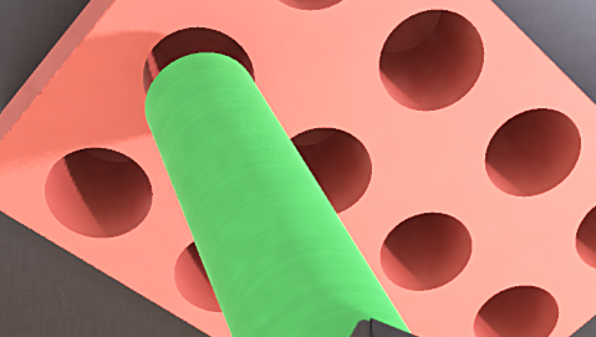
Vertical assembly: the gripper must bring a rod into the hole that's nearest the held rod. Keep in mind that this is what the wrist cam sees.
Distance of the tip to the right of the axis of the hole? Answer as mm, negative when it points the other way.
0.5

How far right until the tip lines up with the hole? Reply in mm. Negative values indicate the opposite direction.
-0.5

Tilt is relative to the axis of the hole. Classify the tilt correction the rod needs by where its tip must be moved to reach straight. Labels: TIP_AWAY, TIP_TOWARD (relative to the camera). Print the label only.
TIP_AWAY

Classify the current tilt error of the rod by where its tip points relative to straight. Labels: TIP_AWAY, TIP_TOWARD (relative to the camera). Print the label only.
TIP_TOWARD
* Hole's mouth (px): [199, 80]
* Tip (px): [201, 103]
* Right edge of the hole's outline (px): [254, 82]
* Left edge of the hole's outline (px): [142, 78]
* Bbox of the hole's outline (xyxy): [142, 27, 254, 130]
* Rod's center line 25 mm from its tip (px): [228, 157]
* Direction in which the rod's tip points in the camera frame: [-0.37, -0.57, 0.74]
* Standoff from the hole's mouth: 14.6 mm
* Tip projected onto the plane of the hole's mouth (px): [201, 81]
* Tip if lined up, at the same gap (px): [199, 102]
